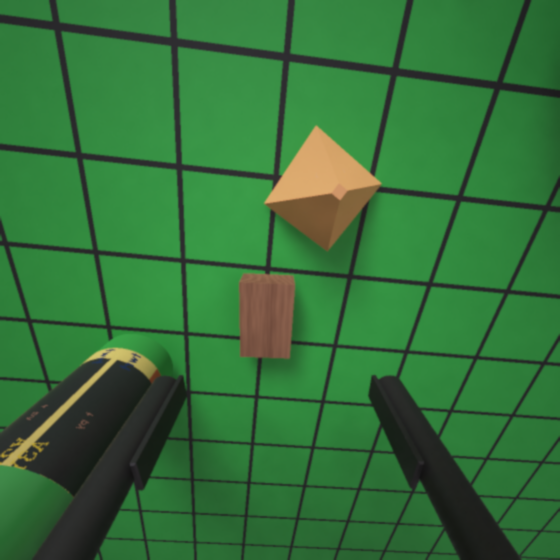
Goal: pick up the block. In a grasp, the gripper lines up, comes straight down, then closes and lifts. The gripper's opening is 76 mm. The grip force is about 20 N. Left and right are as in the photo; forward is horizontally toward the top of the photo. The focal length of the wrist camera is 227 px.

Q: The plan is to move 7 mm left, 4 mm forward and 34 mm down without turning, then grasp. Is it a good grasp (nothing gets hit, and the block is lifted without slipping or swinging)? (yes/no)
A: no

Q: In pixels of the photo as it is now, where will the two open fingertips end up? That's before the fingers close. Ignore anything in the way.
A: (195, 330) and (333, 330)
